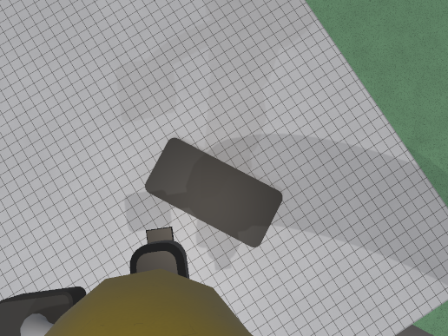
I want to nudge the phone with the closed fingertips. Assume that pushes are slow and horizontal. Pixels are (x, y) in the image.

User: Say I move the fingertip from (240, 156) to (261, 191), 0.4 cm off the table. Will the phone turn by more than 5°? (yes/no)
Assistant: yes
